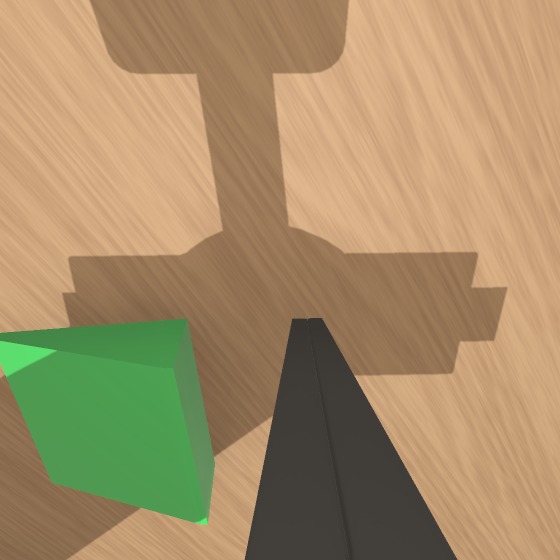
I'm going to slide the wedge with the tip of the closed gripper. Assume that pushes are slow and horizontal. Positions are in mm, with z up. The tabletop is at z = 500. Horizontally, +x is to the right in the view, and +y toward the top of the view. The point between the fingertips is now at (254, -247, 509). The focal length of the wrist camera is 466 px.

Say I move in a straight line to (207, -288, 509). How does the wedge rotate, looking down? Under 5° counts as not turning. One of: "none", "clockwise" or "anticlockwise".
clockwise
